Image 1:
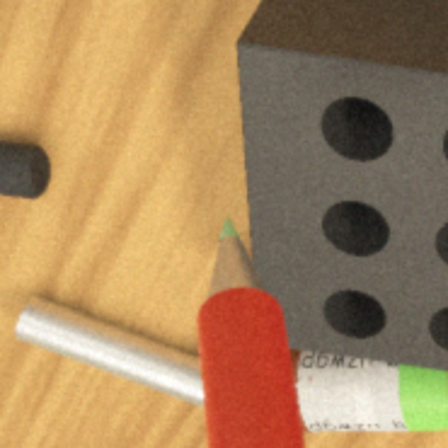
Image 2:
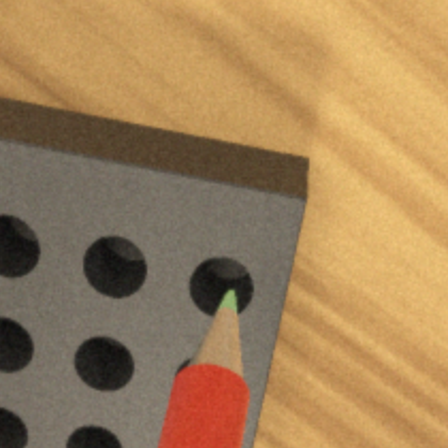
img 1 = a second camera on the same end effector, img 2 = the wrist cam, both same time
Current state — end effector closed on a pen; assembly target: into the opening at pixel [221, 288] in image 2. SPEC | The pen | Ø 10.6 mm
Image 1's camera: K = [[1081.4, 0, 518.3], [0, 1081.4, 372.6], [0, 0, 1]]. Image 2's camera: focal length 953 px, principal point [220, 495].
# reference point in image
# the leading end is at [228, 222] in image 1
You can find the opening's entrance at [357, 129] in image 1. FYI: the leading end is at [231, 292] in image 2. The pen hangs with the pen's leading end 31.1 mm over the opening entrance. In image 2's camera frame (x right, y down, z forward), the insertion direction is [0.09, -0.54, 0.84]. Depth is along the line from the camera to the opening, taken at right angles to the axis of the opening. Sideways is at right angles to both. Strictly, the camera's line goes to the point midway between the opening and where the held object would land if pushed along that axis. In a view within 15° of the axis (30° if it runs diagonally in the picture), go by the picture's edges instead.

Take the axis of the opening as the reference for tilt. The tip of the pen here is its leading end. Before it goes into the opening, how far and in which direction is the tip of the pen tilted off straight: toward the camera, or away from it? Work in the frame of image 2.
20° toward the camera

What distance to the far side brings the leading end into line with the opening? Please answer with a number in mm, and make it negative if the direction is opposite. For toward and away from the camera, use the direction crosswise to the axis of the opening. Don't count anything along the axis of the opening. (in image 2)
11.8

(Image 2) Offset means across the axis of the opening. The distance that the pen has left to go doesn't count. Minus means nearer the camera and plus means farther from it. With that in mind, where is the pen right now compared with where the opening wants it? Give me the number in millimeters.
-11.8 mm

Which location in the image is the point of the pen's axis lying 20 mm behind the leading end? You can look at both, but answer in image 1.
[240, 319]

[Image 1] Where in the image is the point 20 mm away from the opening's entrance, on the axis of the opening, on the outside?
[330, 201]

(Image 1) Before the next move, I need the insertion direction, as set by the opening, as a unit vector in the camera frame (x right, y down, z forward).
[0.09, -0.69, 0.72]

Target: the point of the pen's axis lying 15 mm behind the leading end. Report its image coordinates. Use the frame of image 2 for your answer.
[216, 364]

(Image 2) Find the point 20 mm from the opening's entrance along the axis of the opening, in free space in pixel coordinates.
[210, 332]

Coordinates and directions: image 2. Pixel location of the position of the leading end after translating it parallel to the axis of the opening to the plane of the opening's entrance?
[244, 227]

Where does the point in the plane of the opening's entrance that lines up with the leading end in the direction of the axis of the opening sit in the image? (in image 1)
[283, 106]
